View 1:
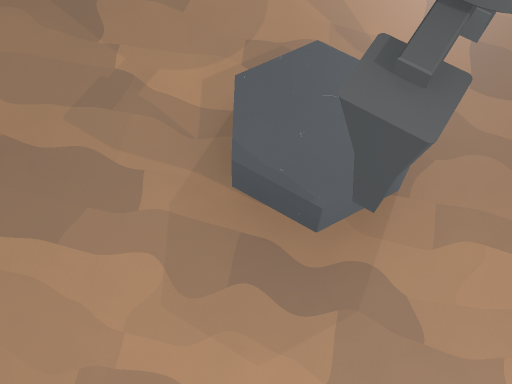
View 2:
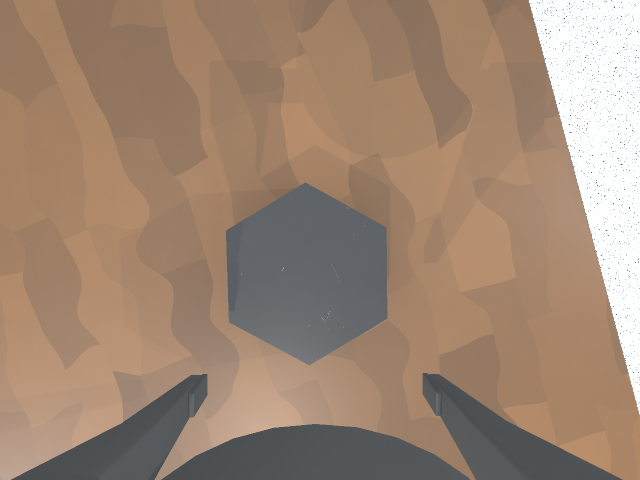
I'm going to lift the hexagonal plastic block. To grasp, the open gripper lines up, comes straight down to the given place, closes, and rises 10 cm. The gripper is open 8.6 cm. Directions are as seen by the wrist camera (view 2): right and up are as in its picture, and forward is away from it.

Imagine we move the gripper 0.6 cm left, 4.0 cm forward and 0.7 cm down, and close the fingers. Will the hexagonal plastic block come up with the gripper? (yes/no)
no

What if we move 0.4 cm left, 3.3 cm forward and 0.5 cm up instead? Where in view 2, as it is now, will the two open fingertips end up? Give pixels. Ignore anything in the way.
(220, 348) and (395, 347)

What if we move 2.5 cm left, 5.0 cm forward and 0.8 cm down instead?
(189, 362) and (350, 362)

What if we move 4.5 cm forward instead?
(234, 350) and (398, 349)

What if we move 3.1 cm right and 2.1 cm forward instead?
(289, 366) and (476, 365)
